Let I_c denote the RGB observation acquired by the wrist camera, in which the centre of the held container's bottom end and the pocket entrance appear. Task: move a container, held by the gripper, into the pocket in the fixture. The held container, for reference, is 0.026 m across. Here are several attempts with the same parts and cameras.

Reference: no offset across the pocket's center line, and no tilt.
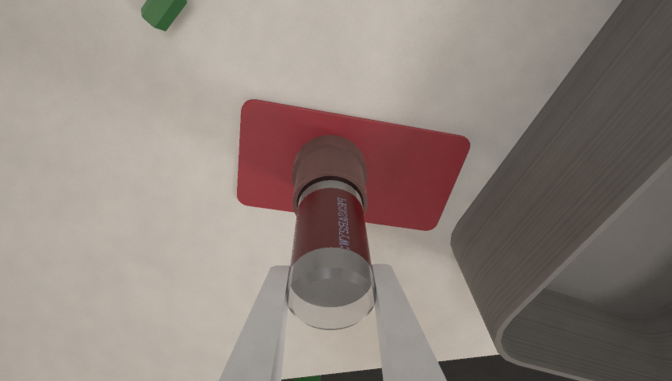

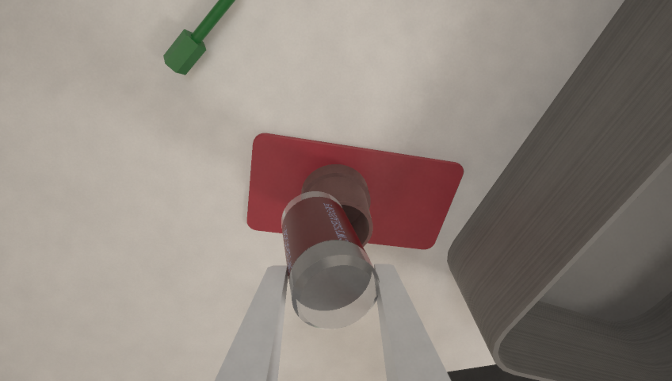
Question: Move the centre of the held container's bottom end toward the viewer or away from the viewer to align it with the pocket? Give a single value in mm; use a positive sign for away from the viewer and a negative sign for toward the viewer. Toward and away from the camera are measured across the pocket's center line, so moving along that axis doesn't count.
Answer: 11
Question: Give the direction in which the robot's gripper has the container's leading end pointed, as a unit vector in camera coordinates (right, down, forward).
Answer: [-0.20, -0.36, 0.91]
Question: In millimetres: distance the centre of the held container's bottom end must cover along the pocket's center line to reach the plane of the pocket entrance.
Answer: 5 mm

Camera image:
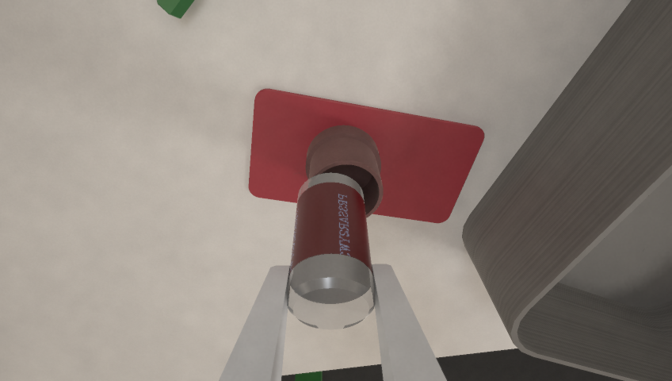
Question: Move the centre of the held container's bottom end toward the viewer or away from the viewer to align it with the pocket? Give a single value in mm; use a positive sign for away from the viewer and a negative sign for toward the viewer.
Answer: 1
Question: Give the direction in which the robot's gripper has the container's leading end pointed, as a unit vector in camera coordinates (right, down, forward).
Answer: [-0.01, -0.64, 0.77]
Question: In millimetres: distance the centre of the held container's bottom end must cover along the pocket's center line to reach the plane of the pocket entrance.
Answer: 2 mm

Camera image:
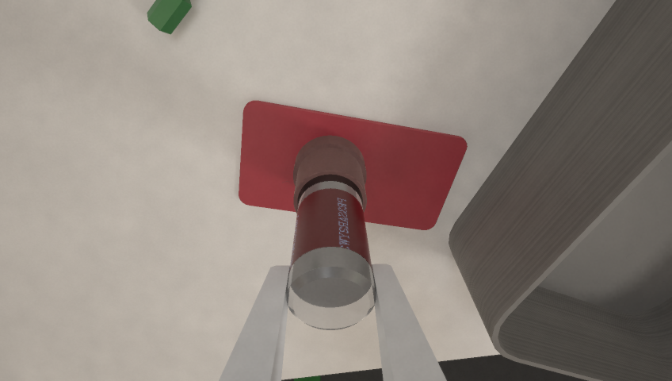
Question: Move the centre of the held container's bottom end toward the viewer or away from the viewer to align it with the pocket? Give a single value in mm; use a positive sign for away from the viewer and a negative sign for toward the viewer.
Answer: 1
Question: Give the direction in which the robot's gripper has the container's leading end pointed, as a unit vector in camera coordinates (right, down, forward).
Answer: [-0.02, -0.51, 0.86]
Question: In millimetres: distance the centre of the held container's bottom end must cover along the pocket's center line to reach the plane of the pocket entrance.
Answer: 3 mm

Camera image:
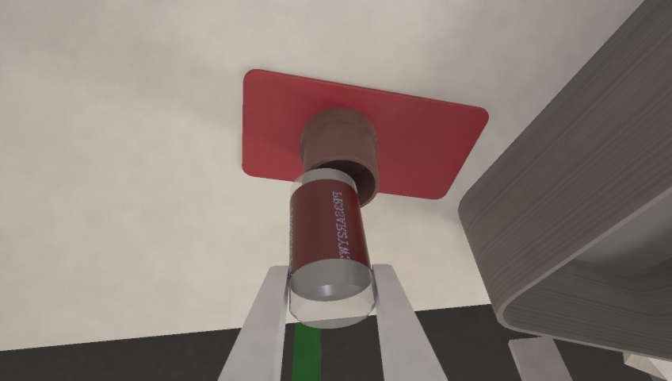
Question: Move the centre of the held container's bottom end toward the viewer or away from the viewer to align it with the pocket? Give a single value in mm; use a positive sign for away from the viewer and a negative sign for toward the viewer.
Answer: 0
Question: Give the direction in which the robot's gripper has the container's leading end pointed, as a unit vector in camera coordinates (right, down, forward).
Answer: [-0.09, -0.71, 0.70]
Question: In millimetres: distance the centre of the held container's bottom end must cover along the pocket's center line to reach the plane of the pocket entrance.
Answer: 1 mm

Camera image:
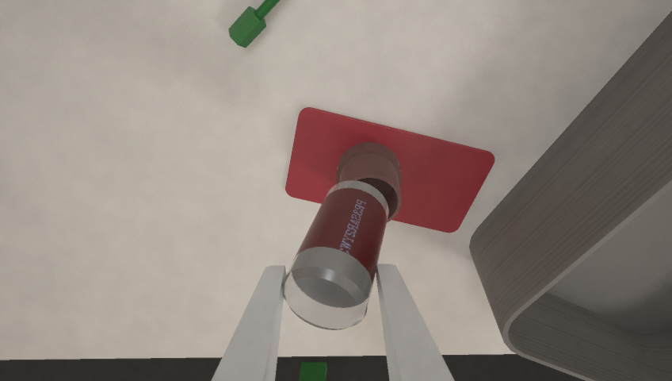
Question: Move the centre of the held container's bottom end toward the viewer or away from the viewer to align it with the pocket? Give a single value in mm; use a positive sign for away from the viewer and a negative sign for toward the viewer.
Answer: 14
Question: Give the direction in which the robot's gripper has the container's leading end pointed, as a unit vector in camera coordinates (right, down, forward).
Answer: [0.26, -0.52, 0.82]
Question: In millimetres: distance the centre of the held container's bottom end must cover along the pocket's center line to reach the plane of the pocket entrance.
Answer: 23 mm

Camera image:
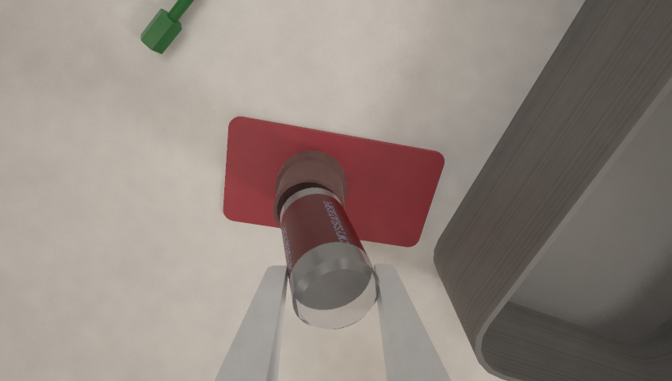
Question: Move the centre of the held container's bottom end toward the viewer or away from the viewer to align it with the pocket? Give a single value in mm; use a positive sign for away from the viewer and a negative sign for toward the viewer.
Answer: 2
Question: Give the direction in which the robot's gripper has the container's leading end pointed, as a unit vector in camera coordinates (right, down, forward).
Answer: [-0.22, -0.41, 0.88]
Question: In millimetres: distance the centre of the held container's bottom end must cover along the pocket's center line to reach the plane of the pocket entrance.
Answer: 5 mm

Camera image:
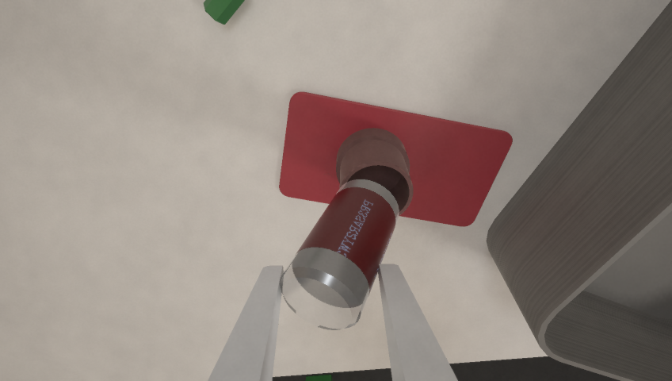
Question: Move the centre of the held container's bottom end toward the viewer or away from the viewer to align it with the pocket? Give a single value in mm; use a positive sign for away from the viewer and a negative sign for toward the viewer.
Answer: 1
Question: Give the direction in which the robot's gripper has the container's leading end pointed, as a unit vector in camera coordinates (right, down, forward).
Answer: [0.37, -0.54, 0.76]
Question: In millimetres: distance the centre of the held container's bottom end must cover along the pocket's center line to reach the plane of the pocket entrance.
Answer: 8 mm
